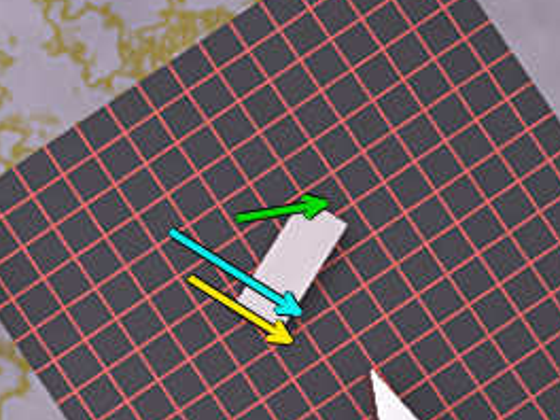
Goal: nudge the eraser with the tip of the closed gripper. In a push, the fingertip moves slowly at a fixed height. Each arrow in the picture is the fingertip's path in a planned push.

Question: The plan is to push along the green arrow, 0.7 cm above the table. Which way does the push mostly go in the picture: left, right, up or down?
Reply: right

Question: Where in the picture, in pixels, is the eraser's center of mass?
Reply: [289, 267]

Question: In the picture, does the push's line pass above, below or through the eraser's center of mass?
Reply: Above it

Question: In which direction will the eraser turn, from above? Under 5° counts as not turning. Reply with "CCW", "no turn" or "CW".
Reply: CW
